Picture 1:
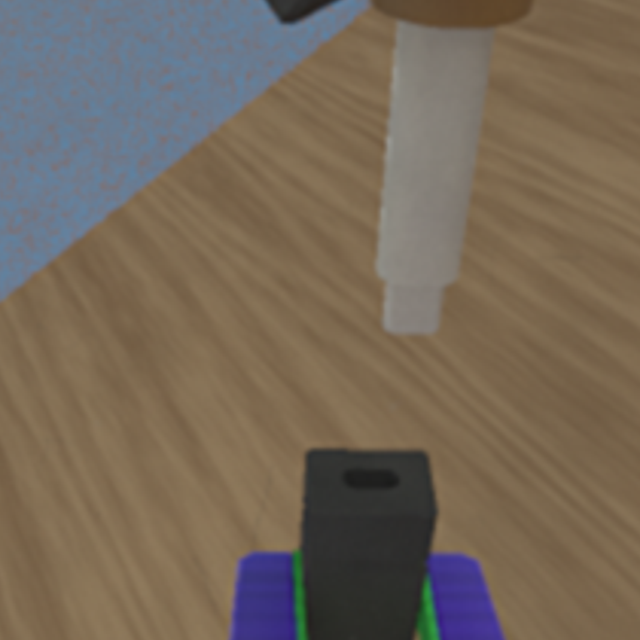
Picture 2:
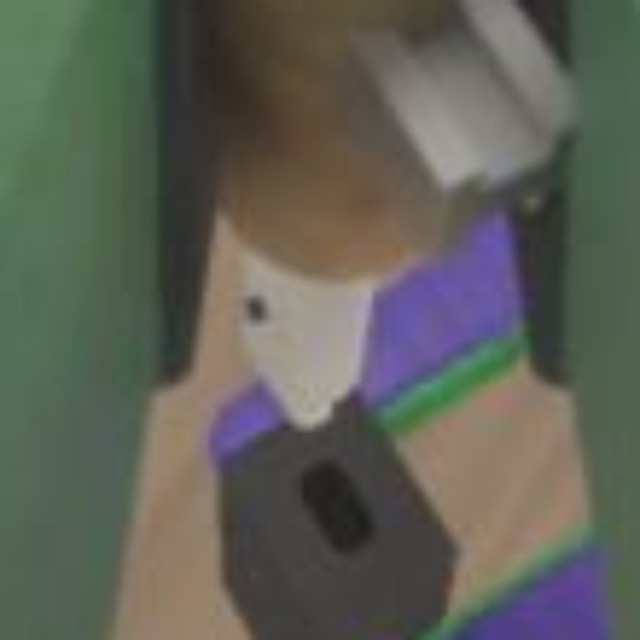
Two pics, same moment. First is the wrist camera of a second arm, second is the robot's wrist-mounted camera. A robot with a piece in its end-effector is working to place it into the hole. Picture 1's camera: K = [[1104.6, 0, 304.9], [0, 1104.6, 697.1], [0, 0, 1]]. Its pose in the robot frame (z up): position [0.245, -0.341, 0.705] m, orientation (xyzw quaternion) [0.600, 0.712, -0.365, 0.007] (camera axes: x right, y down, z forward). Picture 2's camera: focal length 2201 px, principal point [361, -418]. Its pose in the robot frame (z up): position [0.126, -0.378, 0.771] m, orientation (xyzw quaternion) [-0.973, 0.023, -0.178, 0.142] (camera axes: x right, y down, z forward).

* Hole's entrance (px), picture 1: [370, 478]
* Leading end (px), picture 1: [410, 326]
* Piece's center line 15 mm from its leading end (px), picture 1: [429, 166]
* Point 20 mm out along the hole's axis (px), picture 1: [392, 303]
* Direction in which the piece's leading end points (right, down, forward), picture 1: [-0.03, 0.62, 0.79]
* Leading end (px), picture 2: [297, 385]
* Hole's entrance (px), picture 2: [336, 506]
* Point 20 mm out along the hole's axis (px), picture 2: [345, 380]
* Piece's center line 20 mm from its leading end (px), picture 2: [314, 232]
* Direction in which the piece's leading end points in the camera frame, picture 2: [-0.07, 0.67, 0.74]
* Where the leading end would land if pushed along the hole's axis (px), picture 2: [293, 490]
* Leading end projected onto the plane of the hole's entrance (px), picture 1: [391, 467]

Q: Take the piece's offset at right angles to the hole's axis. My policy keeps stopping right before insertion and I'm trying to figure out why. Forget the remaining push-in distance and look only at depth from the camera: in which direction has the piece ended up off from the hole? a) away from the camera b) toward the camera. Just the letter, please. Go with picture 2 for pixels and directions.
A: a

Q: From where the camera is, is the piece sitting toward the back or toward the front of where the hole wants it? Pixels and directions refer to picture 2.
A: back

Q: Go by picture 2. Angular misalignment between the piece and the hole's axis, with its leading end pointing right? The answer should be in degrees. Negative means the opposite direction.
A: -2

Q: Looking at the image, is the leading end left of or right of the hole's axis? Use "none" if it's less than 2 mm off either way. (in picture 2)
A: Left

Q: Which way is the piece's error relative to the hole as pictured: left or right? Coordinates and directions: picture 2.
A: Left

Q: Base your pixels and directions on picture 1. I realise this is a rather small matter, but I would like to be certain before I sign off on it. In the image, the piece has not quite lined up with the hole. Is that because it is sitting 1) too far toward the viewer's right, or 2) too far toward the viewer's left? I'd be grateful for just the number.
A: 1

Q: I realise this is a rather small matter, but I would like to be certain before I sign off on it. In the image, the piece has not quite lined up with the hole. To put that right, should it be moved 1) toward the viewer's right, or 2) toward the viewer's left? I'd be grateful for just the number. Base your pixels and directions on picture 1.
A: 2
